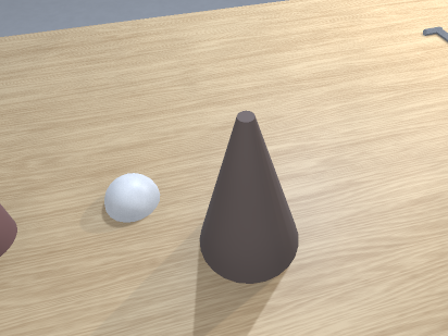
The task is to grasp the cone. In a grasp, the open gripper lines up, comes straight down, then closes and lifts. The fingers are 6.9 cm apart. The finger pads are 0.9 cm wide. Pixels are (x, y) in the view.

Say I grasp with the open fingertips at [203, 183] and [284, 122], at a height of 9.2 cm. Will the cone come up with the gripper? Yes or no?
Yes
